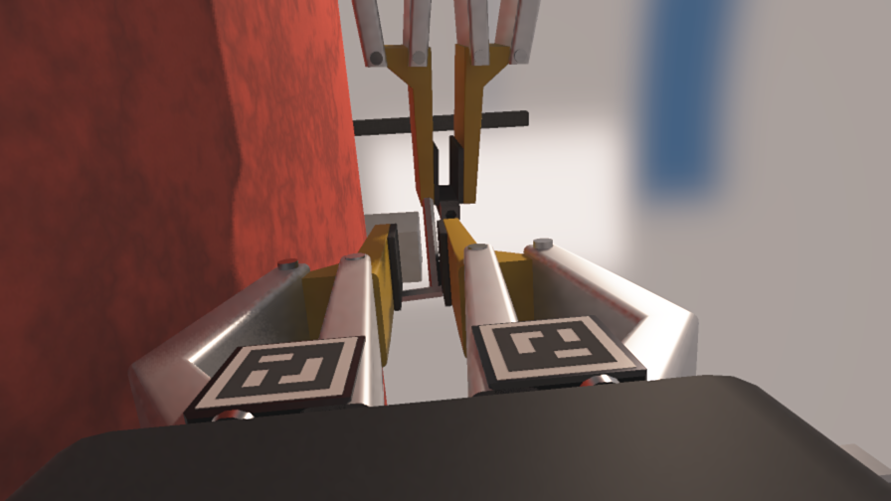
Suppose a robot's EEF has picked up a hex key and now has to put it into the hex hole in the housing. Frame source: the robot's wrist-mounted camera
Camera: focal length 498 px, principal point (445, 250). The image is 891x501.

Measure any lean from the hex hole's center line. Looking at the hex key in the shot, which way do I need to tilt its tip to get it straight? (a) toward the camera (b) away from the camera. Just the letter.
b

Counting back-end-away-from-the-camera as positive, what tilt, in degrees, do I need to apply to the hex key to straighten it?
-29 degrees

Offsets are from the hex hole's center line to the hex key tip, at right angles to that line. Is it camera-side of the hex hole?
Yes.

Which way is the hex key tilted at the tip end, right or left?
Right

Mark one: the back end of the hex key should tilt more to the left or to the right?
right

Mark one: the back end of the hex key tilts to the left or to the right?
left

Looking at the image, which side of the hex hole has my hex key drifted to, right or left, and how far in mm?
Left, 6.7 mm

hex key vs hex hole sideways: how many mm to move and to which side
6.7 mm, right

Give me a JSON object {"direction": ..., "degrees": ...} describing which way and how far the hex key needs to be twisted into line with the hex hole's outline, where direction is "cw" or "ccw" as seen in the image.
{"direction": "cw", "degrees": 10}
